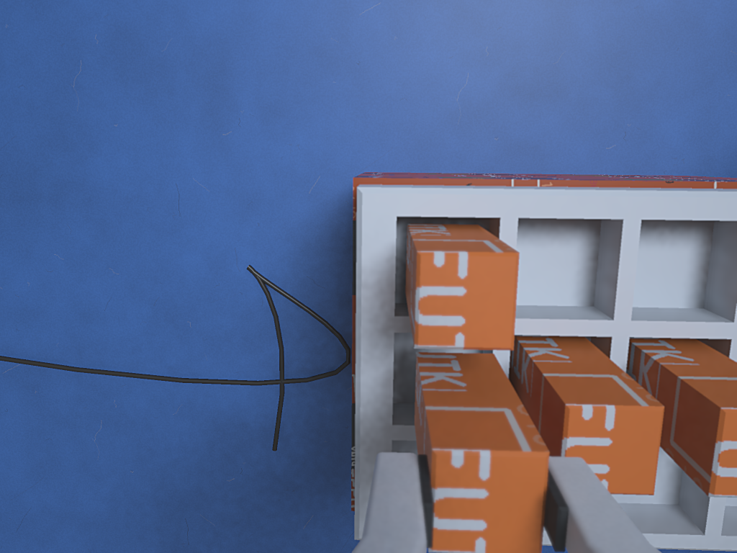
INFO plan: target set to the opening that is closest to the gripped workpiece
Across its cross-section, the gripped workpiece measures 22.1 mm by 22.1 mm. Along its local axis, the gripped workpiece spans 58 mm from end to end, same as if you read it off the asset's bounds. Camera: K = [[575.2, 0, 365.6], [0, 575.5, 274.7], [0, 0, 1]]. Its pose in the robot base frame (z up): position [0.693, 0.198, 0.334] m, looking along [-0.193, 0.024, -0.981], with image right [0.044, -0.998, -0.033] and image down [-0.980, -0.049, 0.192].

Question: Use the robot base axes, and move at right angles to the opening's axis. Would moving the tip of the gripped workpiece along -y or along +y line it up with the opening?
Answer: +y
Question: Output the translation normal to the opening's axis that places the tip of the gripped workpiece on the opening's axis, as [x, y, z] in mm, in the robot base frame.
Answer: [-0.2, 2.6, 0.0]
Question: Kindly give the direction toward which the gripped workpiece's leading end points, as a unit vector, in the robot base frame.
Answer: [0.00, 0.00, -1.00]
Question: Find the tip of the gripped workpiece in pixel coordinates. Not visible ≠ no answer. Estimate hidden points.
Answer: (453, 388)
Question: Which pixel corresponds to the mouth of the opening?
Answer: (442, 380)
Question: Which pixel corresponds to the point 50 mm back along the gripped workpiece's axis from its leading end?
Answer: (481, 481)
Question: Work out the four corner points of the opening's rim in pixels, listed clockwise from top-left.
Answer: (394, 332), (494, 334), (488, 427), (392, 425)
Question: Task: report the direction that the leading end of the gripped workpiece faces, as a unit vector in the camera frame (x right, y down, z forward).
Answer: [0.03, -0.19, 0.98]
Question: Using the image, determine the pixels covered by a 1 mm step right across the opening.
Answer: 3.3
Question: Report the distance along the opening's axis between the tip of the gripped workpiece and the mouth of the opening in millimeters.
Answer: 6 mm
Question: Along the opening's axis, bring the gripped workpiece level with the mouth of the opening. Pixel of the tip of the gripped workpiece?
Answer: (450, 380)
